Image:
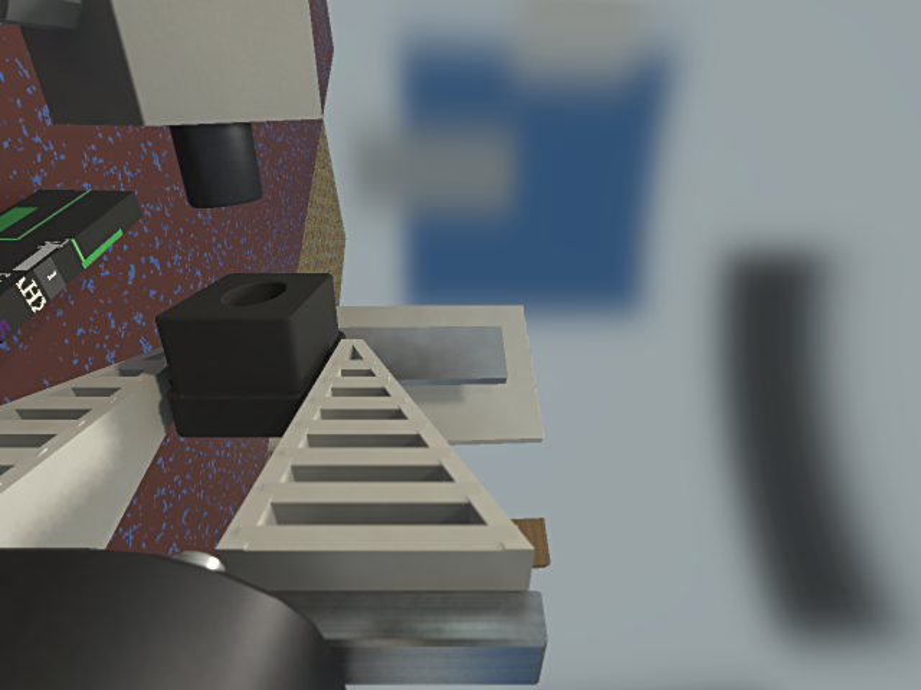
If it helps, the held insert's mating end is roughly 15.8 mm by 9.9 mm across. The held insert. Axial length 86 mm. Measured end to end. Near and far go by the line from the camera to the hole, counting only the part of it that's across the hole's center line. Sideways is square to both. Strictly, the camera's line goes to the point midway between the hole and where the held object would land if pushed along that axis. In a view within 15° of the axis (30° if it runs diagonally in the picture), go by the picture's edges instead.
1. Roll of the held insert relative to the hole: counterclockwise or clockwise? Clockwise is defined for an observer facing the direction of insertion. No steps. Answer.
clockwise

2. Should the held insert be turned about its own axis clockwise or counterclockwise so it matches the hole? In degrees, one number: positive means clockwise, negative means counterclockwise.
-19

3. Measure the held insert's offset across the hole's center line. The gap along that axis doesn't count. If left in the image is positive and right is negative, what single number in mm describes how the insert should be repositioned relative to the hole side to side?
-1.8 mm

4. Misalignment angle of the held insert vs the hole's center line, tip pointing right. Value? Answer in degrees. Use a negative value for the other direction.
1

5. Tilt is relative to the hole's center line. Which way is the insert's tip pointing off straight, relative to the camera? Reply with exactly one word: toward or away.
away

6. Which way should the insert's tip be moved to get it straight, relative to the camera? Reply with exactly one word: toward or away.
toward

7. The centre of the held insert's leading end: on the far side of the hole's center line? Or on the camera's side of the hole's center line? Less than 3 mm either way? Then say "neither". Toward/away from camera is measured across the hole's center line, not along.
neither

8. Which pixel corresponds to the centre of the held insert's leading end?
(228, 201)

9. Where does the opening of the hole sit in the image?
(255, 292)

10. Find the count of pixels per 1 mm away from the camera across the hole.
1.4

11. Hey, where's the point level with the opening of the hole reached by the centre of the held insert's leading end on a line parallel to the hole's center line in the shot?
(245, 291)
